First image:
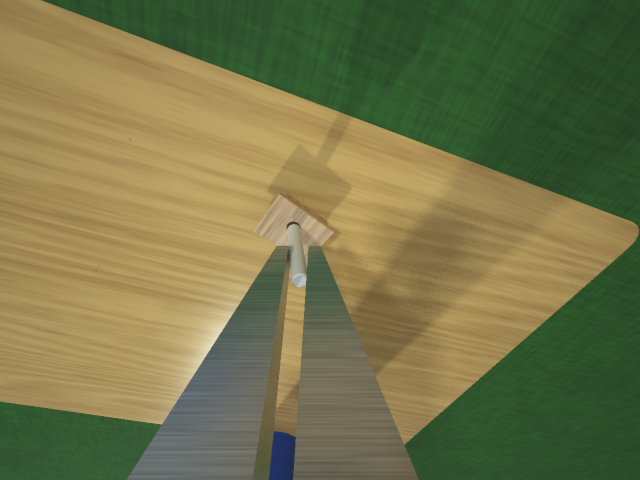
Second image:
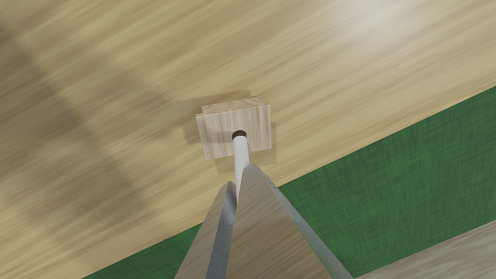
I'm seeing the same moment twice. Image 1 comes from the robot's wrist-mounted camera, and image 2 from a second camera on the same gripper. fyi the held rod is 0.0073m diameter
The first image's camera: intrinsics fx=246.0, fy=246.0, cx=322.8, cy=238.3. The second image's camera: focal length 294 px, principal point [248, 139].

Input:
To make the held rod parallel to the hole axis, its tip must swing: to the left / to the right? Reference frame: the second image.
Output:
Left
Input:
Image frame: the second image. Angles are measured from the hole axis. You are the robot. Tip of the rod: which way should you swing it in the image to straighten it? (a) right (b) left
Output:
b
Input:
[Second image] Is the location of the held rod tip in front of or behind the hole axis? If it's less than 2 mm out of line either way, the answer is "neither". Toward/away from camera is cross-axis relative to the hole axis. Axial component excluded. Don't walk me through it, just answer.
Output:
neither
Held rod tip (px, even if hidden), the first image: [293, 229]
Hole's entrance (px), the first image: [293, 228]
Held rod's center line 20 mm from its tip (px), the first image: [296, 247]
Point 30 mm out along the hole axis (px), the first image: [287, 257]
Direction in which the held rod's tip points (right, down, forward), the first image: [-0.16, -0.50, 0.85]
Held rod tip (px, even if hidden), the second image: [240, 139]
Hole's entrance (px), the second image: [239, 136]
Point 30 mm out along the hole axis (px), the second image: [250, 173]
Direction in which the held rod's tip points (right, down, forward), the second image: [-0.08, -0.67, 0.74]
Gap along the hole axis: 2.3 mm
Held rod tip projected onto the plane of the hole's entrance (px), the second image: [239, 137]
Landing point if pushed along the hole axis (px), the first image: [294, 227]
